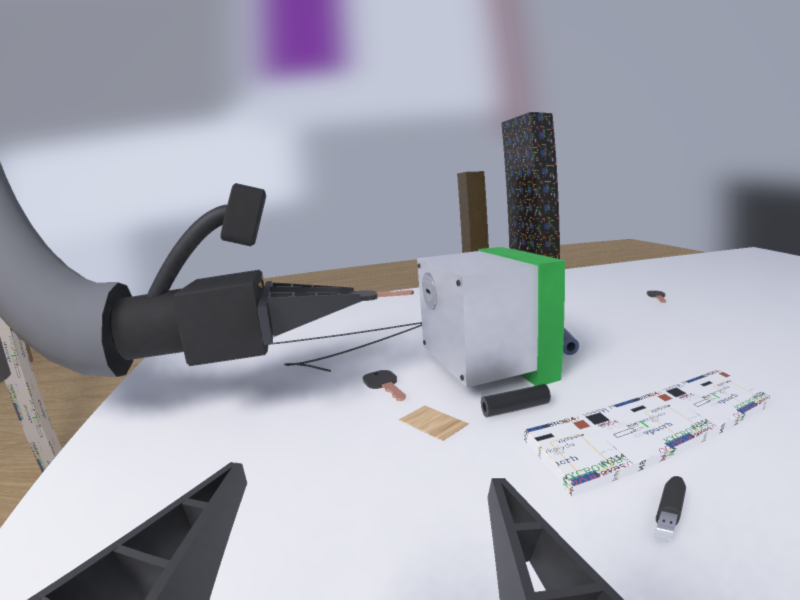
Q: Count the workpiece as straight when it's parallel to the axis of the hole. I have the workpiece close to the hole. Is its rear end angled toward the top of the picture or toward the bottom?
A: Top
